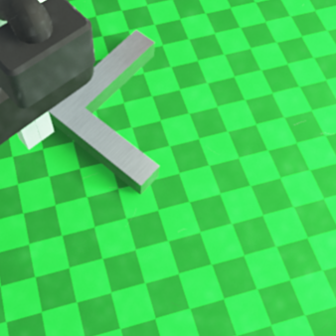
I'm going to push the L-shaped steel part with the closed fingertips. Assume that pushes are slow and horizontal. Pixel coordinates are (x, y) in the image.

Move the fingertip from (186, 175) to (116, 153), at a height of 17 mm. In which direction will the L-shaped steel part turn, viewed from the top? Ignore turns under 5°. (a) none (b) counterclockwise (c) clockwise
c
